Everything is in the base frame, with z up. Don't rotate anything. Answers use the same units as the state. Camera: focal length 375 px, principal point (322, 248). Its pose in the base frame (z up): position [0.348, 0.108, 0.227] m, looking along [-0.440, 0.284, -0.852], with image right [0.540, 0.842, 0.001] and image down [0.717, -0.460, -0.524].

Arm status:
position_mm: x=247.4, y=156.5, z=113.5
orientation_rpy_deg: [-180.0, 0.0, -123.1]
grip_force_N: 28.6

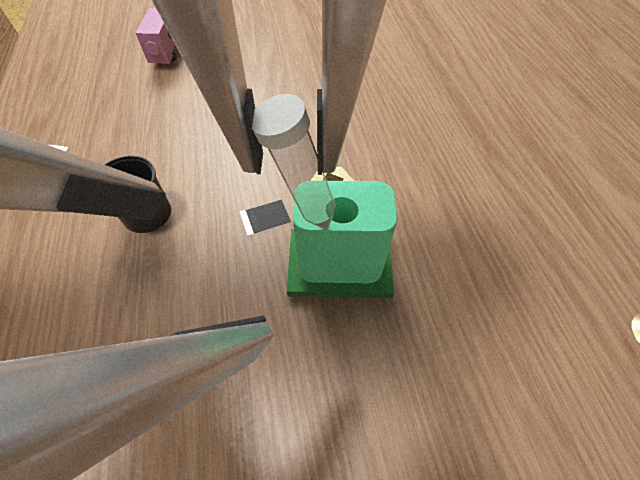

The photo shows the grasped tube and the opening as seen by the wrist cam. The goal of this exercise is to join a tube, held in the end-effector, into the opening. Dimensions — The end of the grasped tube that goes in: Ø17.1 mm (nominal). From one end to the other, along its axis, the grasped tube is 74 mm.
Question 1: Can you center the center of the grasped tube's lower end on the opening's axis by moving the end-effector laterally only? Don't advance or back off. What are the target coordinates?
x=242.9, y=169.9, z=113.5
